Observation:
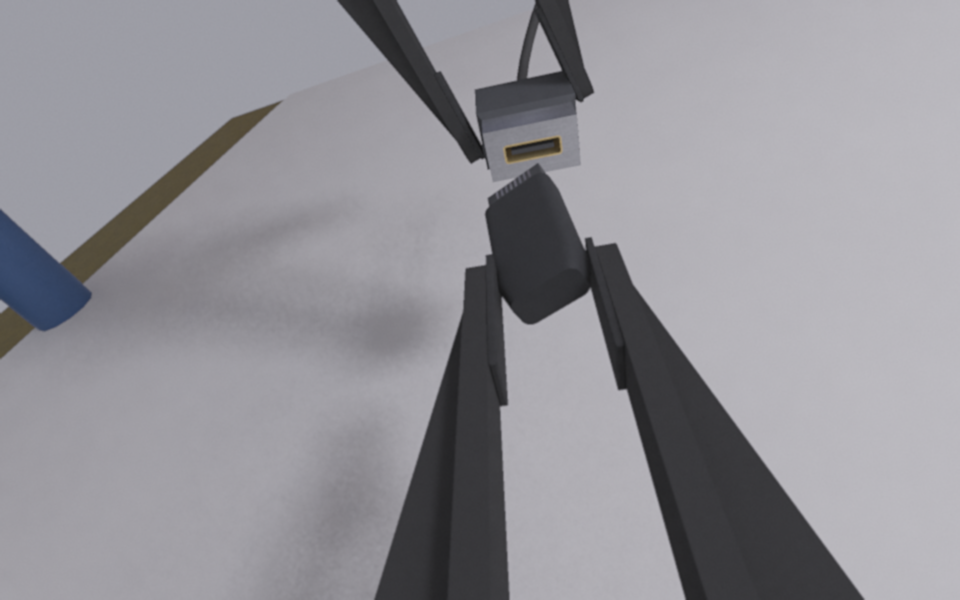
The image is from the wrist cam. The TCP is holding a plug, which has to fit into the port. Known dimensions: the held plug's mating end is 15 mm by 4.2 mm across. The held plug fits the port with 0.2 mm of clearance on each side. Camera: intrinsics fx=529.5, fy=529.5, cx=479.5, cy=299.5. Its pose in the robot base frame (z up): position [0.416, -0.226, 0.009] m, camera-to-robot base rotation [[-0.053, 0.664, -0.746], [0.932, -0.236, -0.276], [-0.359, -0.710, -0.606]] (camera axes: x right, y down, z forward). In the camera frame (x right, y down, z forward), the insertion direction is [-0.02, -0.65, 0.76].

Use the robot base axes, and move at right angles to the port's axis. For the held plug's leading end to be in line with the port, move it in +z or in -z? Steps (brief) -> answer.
Move right ≈ 5.9 mm, along [-0.08, 0.99, -0.14]
Move away from the camera ≈ 3.8 mm, along [0.00, -0.14, -0.99]
z: 5.9 × -0.14 + 3.8 × -0.99 = -4.6 mm
Final answer: -z
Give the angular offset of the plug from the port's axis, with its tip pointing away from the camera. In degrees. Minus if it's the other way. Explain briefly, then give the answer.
If it were straight, the plug would be seen about 29° from end-on
It's seen about 28° from end-on
Its tail end leans 29 - 28 = 1° toward the camera, so its tip points away from the camera
Final answer: 1
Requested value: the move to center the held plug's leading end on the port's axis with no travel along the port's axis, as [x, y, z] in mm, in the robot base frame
[-0.4, 5.3, -4.6]
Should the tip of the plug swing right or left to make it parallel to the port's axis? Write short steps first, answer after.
Tip at (516, 186)
30 mm back along its center line: (537, 255)
If it were straight, that would be at (528, 259)
The difference has a component of 10.1 px right
At about 5.07 px/mm, that's 10.1 / 5.07 = 2.0 mm
Its tail end leans asin(2.0 / 30) = 4° that way, so its tip points left
Final answer: Right
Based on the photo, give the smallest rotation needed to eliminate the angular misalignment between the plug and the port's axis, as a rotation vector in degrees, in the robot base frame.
[0, 0, -4]
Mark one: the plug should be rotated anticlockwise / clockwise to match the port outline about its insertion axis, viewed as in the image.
clockwise
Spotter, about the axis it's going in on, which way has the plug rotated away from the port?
Counterclockwise
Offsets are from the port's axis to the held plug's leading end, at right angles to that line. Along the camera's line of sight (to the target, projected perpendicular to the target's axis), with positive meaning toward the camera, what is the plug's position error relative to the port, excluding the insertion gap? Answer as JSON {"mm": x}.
{"mm": 3.8}
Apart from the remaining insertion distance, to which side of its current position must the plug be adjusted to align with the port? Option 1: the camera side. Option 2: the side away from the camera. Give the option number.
2
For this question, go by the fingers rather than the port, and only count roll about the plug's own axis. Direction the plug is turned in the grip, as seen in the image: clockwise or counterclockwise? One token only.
counterclockwise
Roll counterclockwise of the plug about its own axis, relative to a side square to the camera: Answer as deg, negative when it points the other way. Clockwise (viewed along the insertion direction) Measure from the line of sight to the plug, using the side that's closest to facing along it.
19
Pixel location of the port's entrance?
(532, 149)
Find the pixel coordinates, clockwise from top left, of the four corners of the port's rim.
(504, 147), (559, 136), (561, 152), (507, 162)
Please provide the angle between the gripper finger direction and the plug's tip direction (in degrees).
5°
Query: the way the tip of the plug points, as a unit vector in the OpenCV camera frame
[-0.08, -0.62, 0.78]
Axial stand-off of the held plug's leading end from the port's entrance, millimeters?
25.6 mm
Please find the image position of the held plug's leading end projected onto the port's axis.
(543, 194)
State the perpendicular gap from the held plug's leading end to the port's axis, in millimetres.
7.0 mm
